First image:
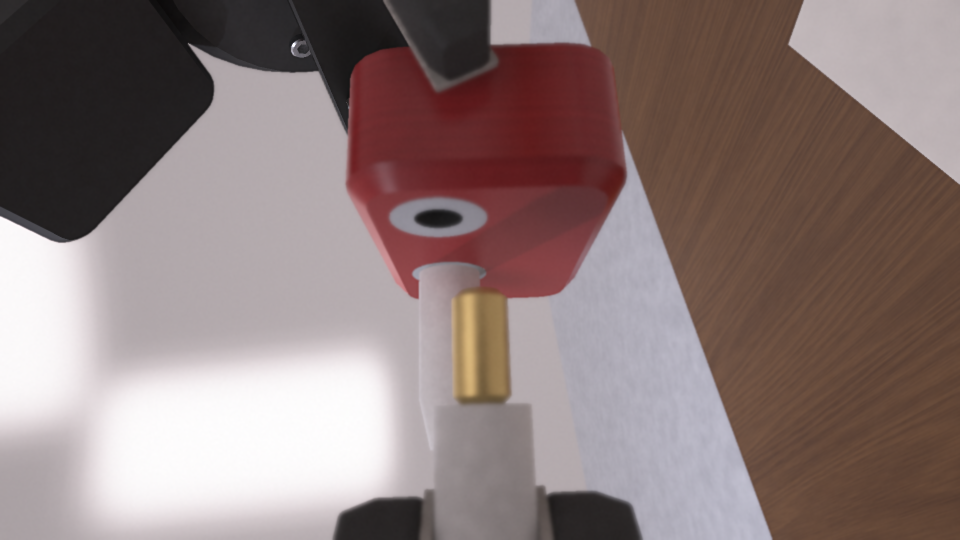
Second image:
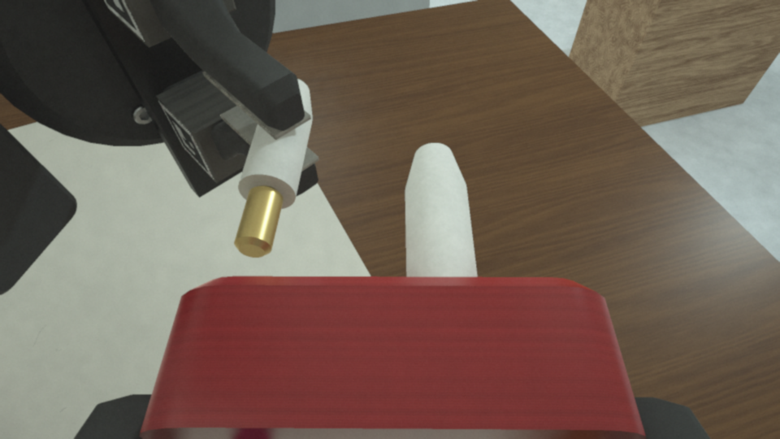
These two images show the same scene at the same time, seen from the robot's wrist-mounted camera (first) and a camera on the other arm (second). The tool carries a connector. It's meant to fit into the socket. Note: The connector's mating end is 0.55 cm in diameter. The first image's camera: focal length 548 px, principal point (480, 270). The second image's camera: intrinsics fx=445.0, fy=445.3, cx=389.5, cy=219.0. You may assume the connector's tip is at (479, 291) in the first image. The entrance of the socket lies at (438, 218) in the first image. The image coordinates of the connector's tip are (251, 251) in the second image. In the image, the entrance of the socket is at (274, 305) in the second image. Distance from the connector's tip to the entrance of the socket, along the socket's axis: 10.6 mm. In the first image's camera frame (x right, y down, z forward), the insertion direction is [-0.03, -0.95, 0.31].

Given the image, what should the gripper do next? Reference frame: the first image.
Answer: Tilt the connector's back end 2.5 degrees to the near side, pivoting on its tip. Shift the connector 4.2 mm left and 6.2 mm to the far side. Then guide it straight in.
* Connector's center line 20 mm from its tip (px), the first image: (485, 509)
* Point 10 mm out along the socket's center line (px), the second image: (285, 238)
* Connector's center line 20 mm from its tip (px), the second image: (277, 152)
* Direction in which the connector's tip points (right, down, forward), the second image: [-0.05, 0.82, -0.57]
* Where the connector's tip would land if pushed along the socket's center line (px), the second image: (237, 318)
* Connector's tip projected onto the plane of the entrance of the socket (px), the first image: (476, 194)

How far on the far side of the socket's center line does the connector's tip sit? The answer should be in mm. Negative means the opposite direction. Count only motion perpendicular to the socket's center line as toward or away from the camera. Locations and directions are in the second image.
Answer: 6.1

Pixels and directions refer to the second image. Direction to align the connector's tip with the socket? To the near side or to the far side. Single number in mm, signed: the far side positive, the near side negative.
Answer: -6.1

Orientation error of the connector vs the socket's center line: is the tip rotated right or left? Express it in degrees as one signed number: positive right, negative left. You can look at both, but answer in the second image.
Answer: -2.3

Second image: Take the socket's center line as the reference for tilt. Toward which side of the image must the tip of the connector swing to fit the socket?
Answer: Right
